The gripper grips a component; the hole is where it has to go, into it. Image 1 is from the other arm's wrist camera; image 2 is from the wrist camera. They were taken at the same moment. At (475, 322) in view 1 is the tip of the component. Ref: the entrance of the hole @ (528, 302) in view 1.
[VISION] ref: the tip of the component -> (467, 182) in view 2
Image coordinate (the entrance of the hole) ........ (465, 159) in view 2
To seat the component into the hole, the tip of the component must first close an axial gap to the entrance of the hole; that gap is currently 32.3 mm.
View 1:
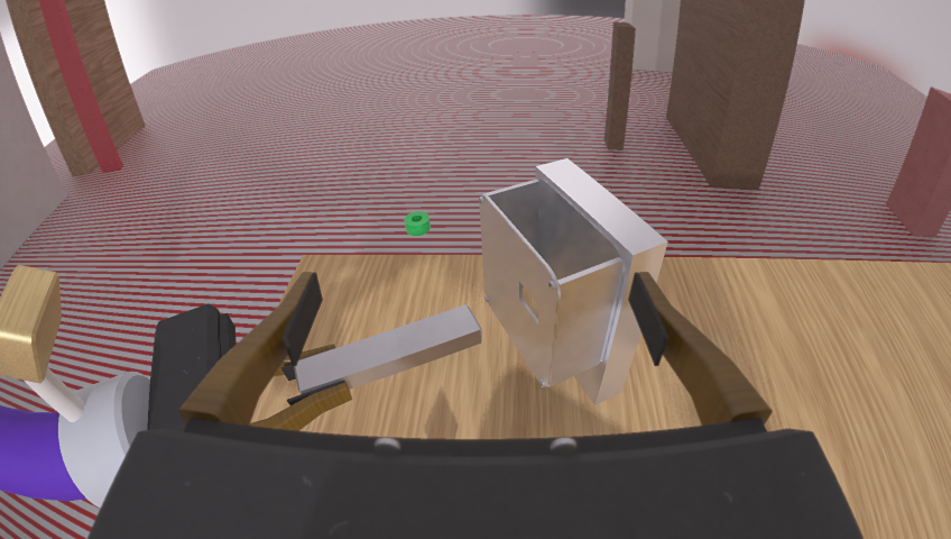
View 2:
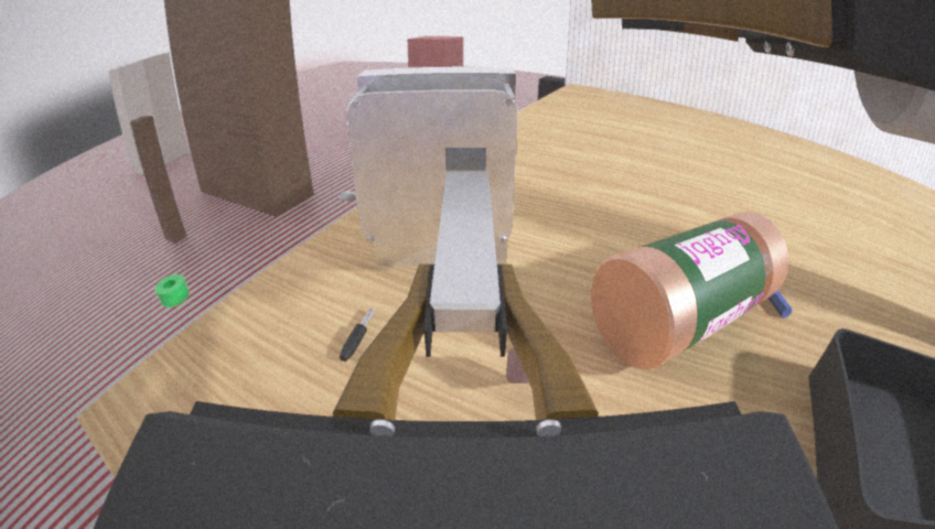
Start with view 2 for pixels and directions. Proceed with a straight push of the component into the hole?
Yes. It's lined up and straight, so push it straight in.
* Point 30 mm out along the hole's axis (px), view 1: (478, 321)
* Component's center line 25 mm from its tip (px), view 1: (431, 338)
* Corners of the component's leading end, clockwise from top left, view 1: (468, 306), (481, 328), (482, 339), (469, 317)
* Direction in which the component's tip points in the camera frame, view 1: [0.92, -0.30, 0.26]
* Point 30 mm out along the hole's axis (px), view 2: (465, 181)
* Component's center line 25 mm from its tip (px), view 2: (467, 205)
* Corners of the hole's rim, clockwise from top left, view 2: (445, 147), (486, 147), (486, 171), (445, 171)
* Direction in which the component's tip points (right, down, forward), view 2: [0.01, -0.56, 0.83]
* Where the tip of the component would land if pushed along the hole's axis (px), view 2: (467, 158)
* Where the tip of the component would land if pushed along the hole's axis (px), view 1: (529, 302)
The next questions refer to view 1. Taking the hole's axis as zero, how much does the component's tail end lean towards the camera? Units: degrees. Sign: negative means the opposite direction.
0
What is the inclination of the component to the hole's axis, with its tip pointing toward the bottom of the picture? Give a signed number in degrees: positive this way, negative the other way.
1
